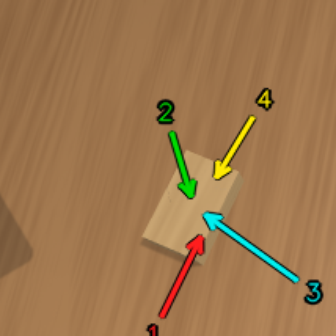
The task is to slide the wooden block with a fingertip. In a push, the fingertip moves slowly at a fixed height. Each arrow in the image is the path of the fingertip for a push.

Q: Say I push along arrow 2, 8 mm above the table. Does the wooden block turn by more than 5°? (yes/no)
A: yes
